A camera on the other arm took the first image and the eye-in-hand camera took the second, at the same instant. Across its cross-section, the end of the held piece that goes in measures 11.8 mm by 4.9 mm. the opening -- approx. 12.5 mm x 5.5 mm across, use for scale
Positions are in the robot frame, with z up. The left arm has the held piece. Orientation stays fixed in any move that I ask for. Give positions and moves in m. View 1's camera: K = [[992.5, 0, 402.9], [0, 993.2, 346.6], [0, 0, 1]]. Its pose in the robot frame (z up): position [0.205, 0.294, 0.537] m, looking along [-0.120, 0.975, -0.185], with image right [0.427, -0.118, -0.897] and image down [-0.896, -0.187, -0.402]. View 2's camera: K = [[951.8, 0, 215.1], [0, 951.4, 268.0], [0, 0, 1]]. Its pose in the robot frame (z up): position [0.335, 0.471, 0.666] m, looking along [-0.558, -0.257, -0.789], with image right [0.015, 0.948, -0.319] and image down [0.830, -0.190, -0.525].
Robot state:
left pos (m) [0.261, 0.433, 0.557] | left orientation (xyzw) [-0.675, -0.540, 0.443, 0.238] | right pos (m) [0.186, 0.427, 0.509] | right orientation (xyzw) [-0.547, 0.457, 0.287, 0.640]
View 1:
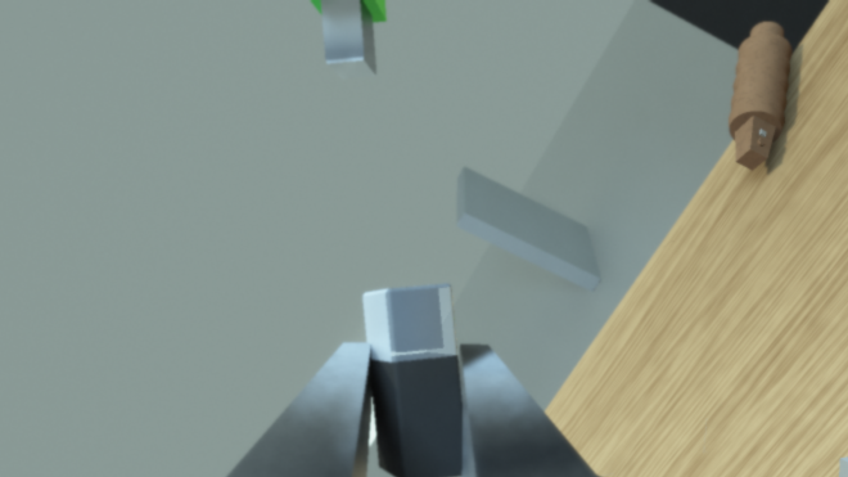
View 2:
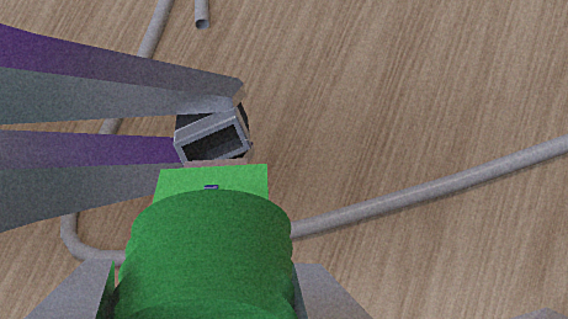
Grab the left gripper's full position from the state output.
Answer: [0.261, 0.433, 0.557]
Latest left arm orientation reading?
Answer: [-0.675, -0.540, 0.443, 0.238]
